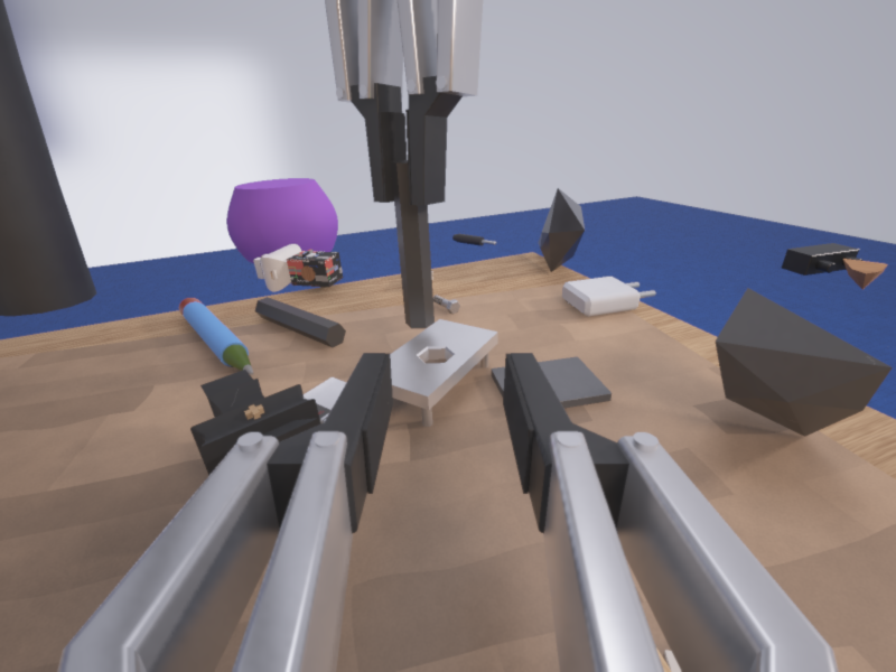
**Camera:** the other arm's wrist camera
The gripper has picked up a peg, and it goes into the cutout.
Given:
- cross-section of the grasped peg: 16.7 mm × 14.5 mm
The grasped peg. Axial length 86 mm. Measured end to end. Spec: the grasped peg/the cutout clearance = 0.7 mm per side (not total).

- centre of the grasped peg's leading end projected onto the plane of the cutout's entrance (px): [420, 331]
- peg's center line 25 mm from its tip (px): [416, 281]
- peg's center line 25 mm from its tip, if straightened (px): [416, 281]

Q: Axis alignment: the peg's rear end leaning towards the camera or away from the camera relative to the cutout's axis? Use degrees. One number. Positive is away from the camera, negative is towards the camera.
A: 1
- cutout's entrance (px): [435, 354]

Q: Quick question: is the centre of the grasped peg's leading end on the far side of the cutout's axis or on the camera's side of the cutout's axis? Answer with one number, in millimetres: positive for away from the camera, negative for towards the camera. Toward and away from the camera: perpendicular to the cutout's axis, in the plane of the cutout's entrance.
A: 27.7

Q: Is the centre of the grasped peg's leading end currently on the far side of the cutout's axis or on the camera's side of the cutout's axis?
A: far side
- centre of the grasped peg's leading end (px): [420, 323]
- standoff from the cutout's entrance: 5.7 mm
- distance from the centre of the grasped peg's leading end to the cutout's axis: 28.6 mm
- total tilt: 1°
